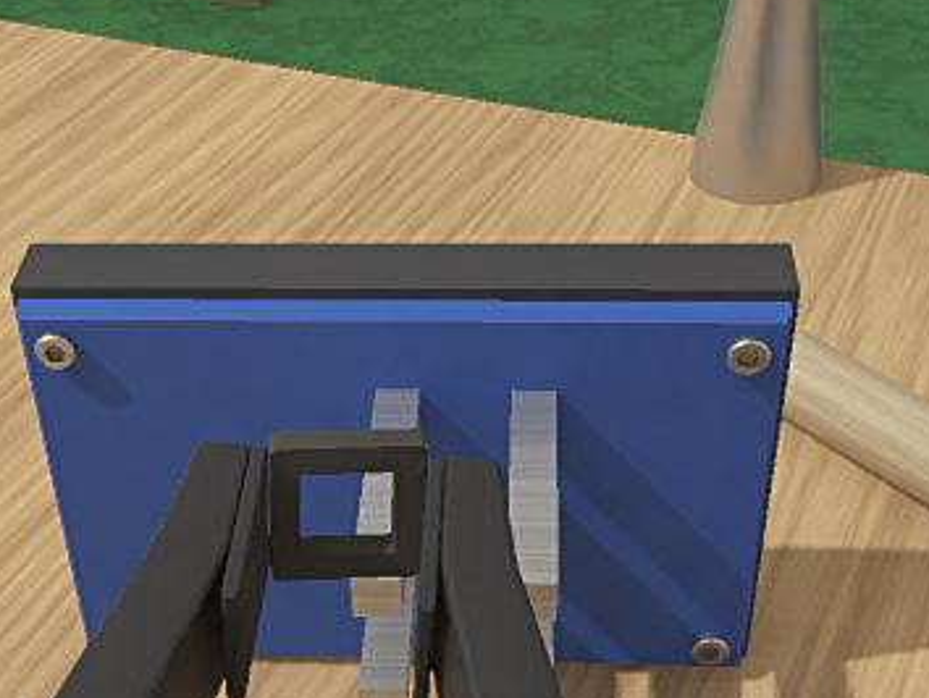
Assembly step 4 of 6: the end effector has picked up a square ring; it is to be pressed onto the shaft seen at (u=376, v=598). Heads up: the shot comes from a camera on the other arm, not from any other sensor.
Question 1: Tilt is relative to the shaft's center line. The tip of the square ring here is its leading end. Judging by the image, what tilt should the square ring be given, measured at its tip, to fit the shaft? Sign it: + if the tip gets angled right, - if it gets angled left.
9°
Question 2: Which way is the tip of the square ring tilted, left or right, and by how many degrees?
Left, 9 degrees
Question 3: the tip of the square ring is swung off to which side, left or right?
left
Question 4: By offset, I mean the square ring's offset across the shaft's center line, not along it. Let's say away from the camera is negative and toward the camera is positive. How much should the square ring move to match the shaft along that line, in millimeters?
-23.7 mm
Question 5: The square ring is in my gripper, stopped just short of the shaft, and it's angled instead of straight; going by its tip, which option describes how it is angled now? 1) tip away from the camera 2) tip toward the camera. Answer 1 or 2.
1
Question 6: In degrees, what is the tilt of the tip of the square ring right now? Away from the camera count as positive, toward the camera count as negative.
+9°
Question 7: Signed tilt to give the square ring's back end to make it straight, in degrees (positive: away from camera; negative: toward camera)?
+9°
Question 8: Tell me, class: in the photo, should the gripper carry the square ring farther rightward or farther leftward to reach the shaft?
It should carry it farther rightward.
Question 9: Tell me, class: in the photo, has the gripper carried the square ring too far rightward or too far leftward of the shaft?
It has carried it too far leftward.
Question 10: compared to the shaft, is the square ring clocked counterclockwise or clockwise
clockwise
